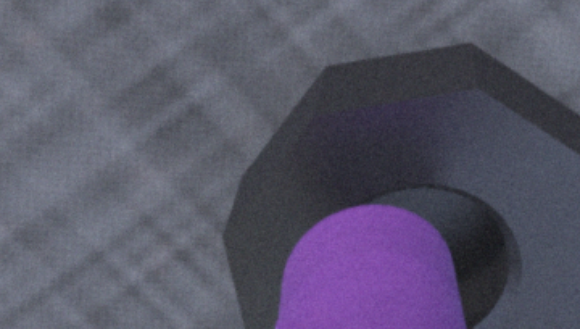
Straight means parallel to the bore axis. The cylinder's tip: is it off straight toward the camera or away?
Away, by 4°.
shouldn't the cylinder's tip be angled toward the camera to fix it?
yes
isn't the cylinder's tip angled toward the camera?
no
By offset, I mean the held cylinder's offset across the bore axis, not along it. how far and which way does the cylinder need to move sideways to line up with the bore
8 mm right
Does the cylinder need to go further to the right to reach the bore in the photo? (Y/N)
Y
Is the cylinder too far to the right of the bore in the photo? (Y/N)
N
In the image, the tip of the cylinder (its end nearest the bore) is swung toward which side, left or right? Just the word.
left
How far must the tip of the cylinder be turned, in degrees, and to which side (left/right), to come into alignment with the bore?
4 degrees, right
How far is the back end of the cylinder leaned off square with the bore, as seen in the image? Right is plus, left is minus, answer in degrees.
4°
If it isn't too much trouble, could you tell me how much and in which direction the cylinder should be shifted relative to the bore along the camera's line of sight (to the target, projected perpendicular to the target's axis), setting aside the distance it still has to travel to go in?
9 mm away from the camera
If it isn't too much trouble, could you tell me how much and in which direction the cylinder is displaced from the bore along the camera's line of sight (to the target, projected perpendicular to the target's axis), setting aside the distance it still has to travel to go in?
9 mm toward the camera
